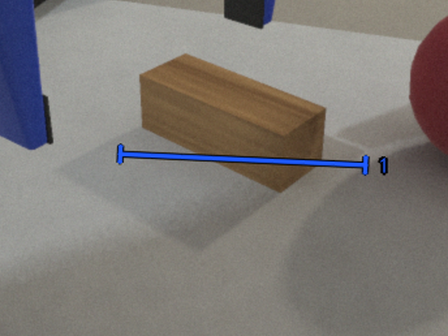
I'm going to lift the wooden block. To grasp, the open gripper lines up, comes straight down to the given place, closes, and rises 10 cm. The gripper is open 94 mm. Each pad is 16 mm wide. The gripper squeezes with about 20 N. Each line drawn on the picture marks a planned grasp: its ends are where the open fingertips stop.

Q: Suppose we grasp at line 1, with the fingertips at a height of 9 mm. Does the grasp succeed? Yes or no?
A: No
